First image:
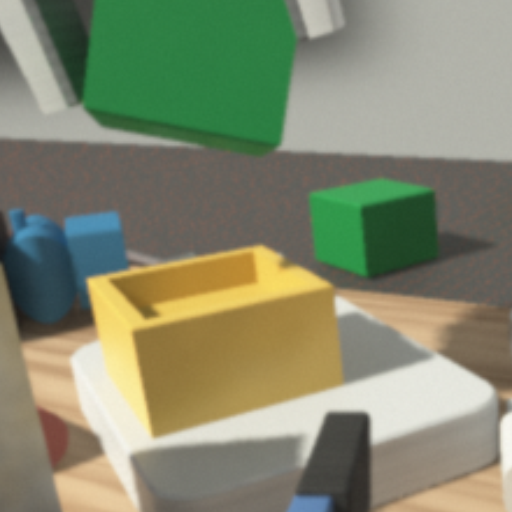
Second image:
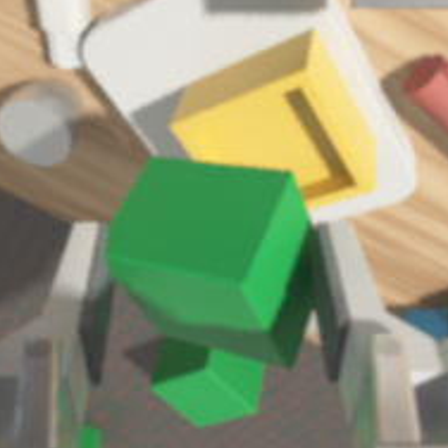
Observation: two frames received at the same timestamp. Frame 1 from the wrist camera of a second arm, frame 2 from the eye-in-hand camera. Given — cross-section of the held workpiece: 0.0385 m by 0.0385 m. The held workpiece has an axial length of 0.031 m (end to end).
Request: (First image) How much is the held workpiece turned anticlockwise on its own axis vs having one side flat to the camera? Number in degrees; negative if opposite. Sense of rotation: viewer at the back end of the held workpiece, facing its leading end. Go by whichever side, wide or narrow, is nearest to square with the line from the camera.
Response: 0
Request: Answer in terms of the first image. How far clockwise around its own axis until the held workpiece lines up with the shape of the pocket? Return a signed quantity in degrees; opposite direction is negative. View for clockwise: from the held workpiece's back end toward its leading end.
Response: -16
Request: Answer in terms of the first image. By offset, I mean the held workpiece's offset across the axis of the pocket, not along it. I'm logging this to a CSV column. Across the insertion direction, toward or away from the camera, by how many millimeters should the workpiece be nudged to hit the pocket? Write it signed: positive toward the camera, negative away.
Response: -11.2
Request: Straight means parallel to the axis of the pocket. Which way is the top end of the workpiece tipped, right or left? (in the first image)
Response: It's tipped right.
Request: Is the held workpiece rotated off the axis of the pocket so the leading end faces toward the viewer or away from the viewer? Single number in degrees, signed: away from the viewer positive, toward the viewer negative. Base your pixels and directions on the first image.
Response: -11
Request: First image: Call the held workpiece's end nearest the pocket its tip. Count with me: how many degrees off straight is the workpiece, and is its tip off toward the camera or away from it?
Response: 11 degrees, toward the camera.
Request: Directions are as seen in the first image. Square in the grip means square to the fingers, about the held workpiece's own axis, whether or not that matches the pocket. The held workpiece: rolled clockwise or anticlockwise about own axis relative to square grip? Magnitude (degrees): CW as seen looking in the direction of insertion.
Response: anticlockwise, 21°
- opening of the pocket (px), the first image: (205, 281)
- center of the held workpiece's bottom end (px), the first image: (184, 137)
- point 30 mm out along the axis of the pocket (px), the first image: (186, 159)
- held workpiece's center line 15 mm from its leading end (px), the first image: (193, 68)
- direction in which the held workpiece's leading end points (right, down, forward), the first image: [-0.16, 0.98, 0.11]
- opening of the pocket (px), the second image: (272, 158)
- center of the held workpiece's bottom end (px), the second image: (242, 209)
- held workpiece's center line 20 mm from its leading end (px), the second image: (211, 275)
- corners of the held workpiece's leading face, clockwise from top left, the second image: (155, 155), (291, 170), (326, 261), (205, 240)
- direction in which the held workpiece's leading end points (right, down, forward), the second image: [0.40, -0.75, 0.53]
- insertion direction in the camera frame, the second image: [0.21, -0.60, 0.77]
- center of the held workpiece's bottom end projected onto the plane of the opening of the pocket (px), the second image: (262, 129)
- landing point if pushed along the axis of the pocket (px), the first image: (209, 294)
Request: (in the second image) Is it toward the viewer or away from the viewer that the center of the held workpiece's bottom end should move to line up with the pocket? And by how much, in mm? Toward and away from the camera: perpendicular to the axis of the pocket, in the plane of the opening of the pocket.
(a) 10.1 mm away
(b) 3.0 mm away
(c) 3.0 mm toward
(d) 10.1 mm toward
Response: a
